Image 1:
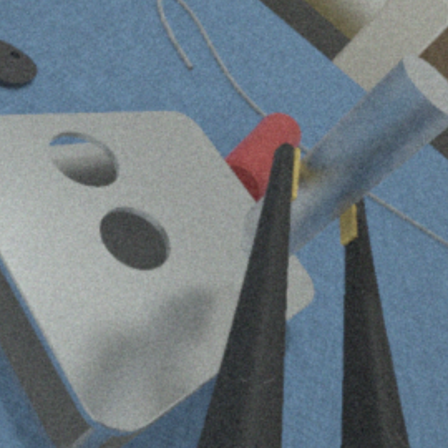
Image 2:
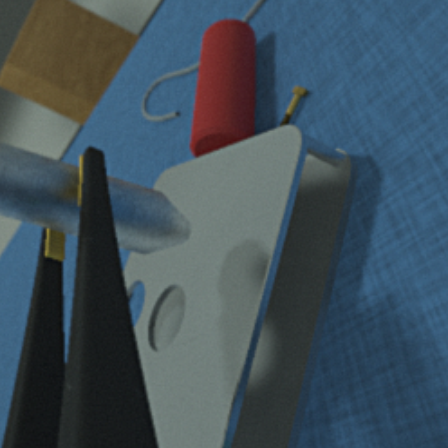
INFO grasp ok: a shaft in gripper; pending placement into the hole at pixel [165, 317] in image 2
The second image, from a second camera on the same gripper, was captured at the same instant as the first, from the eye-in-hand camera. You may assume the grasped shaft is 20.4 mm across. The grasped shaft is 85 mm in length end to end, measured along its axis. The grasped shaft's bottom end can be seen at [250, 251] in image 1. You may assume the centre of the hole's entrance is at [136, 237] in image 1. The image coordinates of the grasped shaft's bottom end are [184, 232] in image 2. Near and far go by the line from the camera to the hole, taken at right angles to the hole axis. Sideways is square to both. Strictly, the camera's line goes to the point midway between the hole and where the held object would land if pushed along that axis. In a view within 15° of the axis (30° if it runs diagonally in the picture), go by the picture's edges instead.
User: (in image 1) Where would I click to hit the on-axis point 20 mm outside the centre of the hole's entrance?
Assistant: [169, 199]
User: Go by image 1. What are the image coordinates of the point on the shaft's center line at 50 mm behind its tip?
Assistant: [343, 166]
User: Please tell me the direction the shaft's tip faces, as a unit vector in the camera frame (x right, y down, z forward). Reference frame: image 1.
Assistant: [-0.59, 0.59, 0.55]
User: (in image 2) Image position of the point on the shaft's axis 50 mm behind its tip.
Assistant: [38, 189]
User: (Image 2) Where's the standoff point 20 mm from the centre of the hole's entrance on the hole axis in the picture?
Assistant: [116, 296]
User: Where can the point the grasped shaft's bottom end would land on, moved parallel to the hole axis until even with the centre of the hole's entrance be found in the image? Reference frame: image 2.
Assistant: [222, 249]
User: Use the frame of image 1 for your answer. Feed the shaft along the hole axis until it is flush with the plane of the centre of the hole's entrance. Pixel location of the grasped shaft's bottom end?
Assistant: [226, 274]
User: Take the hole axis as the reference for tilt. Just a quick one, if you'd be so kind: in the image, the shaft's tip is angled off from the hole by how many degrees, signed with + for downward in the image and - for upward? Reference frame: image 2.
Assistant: -8°
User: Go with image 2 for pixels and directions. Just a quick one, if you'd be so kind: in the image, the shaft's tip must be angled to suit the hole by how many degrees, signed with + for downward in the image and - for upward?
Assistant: +8°
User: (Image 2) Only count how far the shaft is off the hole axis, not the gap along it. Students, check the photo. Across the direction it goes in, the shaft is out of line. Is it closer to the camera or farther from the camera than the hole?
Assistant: Closer
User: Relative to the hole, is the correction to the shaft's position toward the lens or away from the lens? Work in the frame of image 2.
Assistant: Away from the lens
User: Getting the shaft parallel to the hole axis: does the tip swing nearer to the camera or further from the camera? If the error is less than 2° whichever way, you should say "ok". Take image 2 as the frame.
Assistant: Nearer
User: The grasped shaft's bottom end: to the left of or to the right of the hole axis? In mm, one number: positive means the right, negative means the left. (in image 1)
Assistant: 30
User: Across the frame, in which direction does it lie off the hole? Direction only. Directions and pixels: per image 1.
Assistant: right
